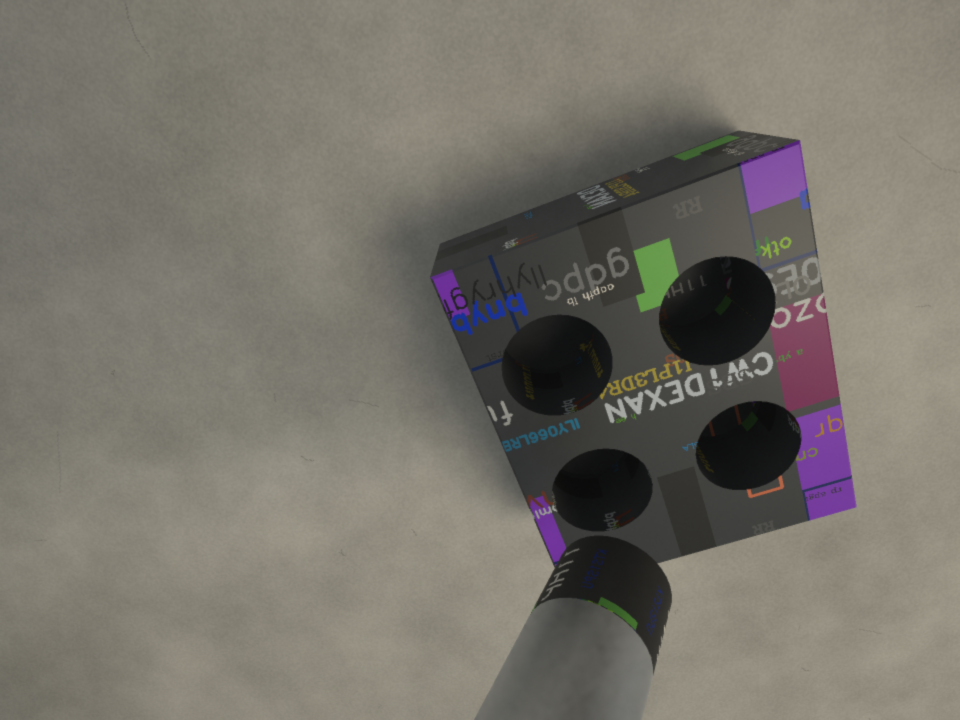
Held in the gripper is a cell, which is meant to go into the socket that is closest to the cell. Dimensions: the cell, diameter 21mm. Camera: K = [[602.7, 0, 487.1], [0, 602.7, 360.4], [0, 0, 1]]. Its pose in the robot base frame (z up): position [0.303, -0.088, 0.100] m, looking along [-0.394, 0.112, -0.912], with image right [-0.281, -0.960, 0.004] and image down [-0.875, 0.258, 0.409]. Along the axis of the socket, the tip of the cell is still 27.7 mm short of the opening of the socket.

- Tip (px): (613, 583)
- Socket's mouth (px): (602, 491)
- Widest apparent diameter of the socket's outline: 101 px
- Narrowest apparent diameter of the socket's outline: 82 px
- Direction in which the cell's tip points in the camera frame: [0.43, -0.34, 0.84]
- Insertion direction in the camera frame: [0.00, -0.41, 0.91]
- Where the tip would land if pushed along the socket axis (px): (589, 491)

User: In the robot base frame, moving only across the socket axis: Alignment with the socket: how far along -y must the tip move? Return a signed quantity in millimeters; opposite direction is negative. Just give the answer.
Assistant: 3

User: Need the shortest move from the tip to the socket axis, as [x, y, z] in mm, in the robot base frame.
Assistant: [-0.8, -2.7, 0.0]

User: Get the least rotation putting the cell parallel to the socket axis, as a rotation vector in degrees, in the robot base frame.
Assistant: [24, -9, 0]

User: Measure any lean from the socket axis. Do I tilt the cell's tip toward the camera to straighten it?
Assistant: Yes.

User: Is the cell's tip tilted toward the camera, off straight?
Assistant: No.
